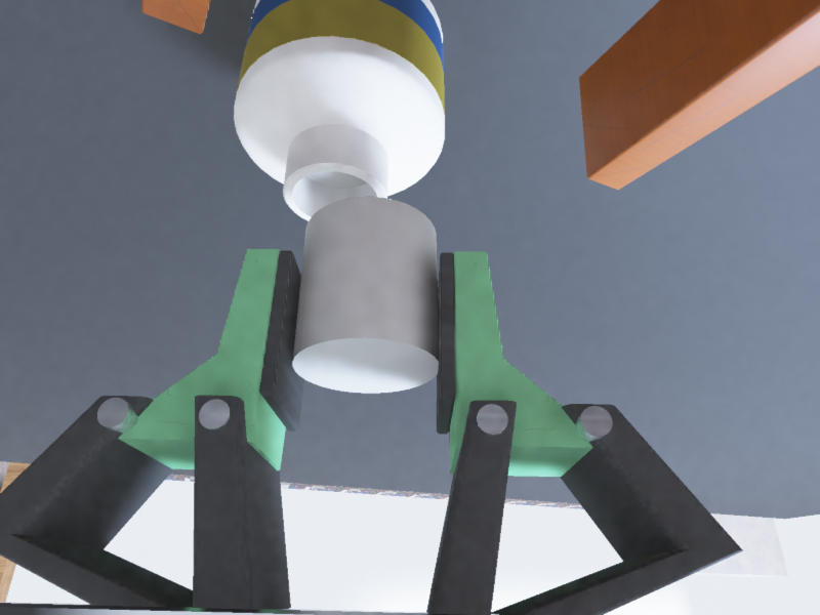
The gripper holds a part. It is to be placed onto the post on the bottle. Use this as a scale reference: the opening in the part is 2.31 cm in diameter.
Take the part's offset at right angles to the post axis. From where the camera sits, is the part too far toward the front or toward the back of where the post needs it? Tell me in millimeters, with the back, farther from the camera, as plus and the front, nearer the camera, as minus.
-4.8 mm

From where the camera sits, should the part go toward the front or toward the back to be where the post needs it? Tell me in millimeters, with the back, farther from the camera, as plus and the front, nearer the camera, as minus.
+4.8 mm

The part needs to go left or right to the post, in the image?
Left
